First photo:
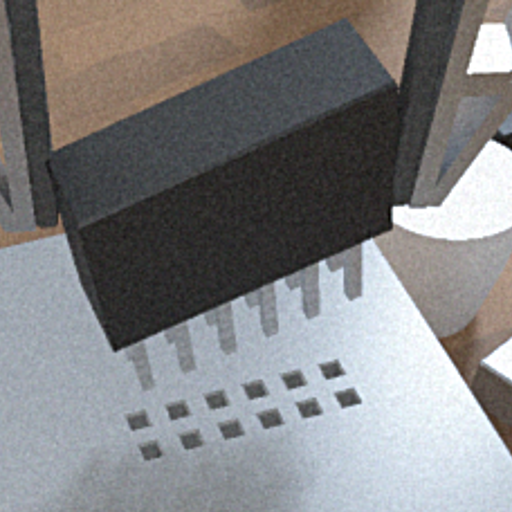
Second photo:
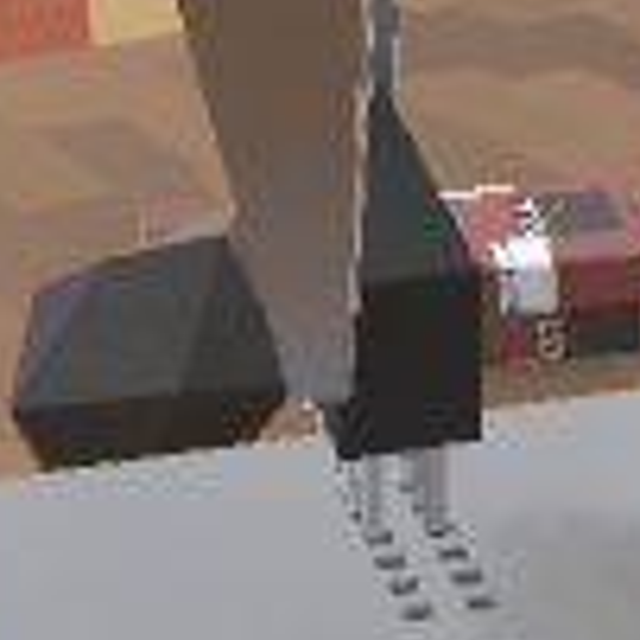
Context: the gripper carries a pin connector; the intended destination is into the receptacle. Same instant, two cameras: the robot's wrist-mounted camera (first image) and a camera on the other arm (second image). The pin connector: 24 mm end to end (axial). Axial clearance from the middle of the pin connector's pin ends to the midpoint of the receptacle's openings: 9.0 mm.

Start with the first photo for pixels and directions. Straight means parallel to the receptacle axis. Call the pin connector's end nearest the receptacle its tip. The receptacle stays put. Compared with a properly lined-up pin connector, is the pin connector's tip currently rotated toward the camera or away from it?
The tip is rotated 5° away from the camera.

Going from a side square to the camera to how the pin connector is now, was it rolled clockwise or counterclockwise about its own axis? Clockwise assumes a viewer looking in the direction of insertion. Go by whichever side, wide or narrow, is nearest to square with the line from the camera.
Counterclockwise

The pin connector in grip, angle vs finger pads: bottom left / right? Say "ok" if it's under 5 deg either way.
Right

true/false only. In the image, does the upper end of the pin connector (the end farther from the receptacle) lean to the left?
true

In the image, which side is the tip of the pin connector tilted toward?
Right

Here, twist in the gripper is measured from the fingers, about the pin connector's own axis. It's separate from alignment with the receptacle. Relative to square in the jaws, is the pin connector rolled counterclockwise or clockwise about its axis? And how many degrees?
17 deg counterclockwise

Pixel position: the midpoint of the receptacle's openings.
(243, 409)

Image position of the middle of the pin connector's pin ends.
(241, 325)

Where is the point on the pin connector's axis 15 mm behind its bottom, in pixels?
(225, 206)

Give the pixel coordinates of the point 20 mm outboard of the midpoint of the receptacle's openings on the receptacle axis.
(256, 257)

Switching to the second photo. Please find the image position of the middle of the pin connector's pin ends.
(367, 444)

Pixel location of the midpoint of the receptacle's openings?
(417, 545)

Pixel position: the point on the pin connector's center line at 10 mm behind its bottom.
(364, 336)

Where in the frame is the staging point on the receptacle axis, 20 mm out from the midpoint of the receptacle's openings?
(402, 311)

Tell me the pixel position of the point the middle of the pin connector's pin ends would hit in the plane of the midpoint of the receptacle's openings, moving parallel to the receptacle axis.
(374, 549)

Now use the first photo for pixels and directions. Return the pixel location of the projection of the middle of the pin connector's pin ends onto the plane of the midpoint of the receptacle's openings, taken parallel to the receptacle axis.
(236, 388)
